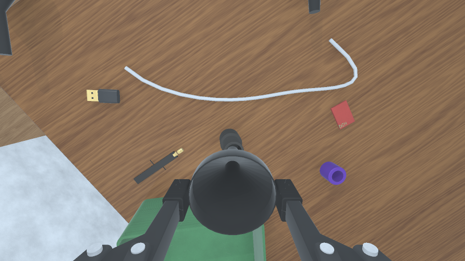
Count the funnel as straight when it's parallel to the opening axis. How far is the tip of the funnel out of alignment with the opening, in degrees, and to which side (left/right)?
6 degrees, right
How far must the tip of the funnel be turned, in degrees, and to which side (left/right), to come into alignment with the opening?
6 degrees, left
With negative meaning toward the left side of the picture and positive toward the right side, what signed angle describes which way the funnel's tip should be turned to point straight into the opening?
-6°
